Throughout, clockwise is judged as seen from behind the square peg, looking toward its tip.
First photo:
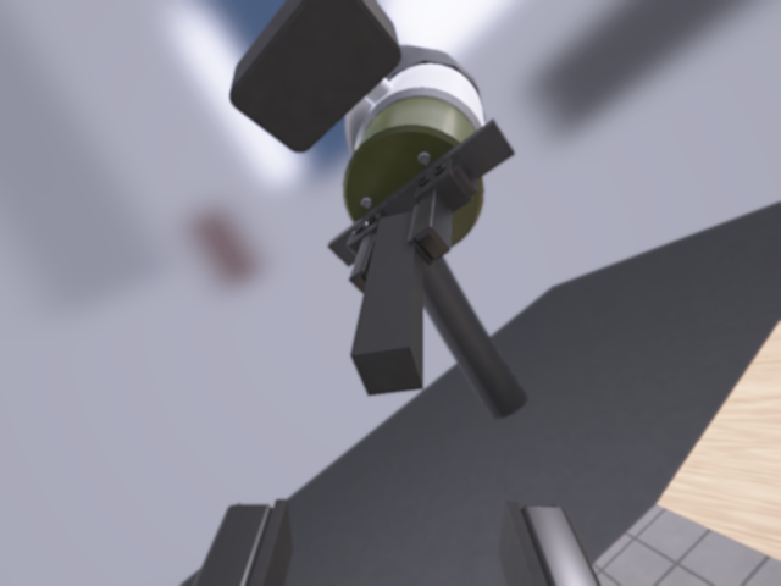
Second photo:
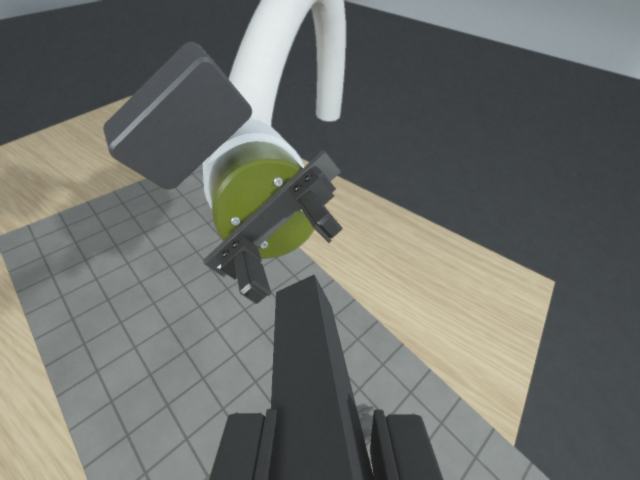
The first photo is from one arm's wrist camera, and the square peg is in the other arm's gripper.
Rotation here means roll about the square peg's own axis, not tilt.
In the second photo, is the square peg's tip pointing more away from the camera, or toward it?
away
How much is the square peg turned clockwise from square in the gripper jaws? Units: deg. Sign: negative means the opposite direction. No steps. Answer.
-26
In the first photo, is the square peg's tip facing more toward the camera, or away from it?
toward
